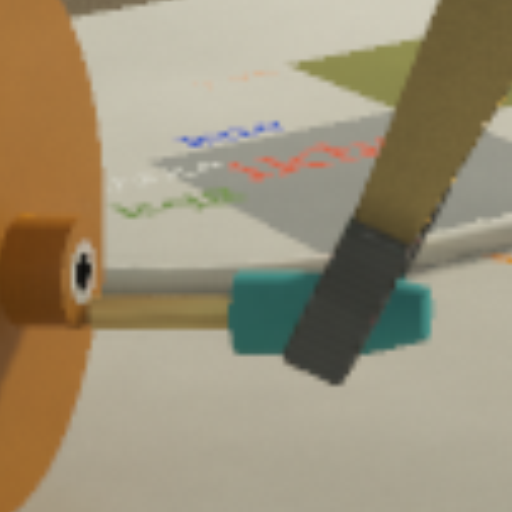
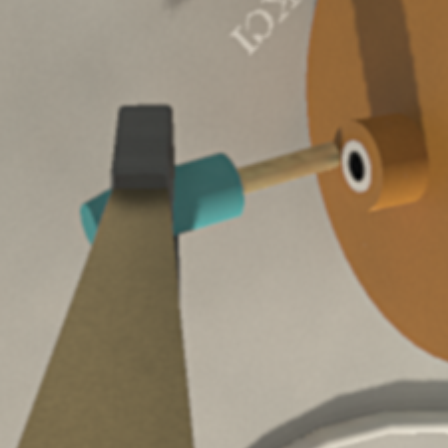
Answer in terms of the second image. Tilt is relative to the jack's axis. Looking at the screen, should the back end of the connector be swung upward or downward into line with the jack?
upward

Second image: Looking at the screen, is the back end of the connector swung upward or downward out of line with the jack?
downward

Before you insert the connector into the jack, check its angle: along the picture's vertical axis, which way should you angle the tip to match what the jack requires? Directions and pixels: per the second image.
Down

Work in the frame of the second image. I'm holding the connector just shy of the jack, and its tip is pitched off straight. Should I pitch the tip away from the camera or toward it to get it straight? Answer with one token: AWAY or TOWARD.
AWAY

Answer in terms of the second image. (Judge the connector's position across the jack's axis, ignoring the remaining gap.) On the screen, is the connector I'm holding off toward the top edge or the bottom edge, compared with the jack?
top

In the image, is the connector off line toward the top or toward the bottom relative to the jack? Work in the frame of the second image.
Toward the top

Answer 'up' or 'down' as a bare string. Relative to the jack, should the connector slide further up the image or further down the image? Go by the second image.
down

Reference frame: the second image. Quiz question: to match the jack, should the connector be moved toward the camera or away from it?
Toward it

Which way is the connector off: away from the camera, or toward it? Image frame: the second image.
away
